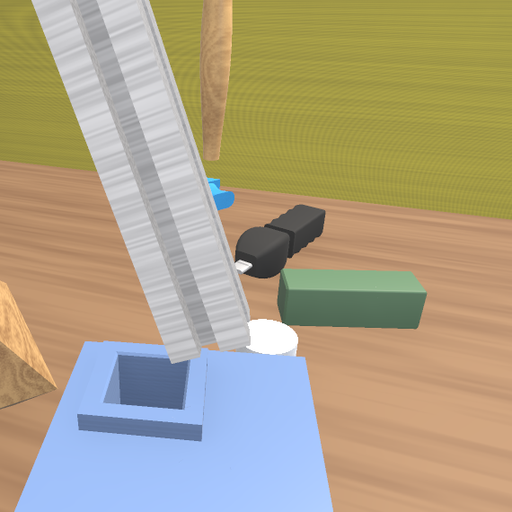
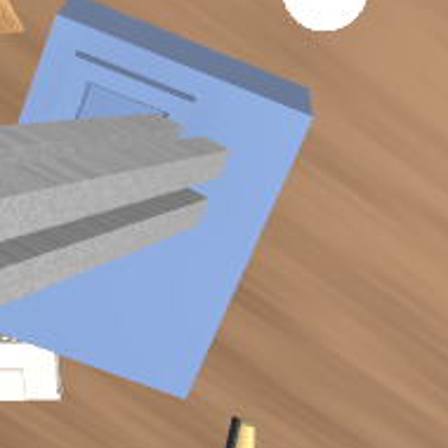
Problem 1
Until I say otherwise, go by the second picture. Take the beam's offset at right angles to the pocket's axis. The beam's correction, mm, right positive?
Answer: -16.9 mm
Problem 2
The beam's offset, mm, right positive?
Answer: 16.9 mm
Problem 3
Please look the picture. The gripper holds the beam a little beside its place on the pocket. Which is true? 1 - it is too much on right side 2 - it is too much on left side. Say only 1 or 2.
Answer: 1
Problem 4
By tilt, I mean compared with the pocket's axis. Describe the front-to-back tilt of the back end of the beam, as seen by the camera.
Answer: Leaning toward the camera
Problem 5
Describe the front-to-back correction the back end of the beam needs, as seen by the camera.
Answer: Leaning away from the camera
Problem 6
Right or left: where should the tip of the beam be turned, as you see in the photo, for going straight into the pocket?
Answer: left
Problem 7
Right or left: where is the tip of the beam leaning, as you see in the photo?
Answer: right
